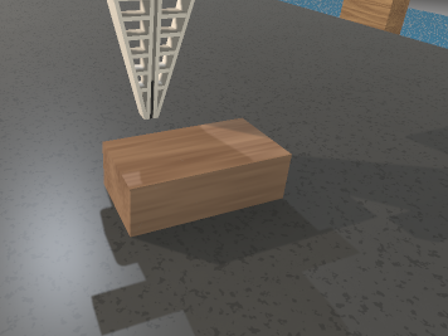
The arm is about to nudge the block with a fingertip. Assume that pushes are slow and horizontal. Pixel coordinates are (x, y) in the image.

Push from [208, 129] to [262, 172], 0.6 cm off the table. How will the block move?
It slides, and turns clockwise by about 30° (seen from above).
